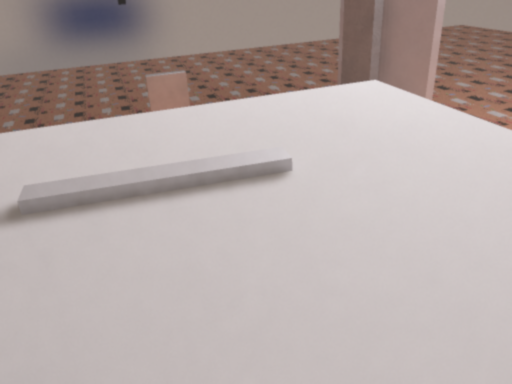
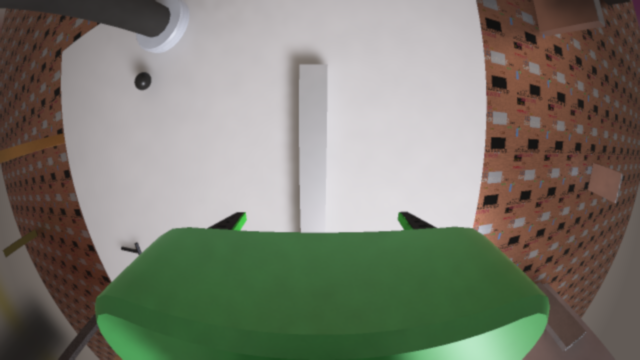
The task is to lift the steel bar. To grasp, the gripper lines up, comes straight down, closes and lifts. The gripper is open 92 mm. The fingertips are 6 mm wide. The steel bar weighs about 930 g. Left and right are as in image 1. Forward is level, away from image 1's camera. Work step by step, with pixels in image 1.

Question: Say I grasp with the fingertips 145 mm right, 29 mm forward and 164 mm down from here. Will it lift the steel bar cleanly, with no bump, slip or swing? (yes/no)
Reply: Open fingertips: (279, 146) and (311, 179)
Their height above the table: 3 mm
Way in: clear.
Between the pads: nothing. They close 5 mm to the side of it.
Answer: no
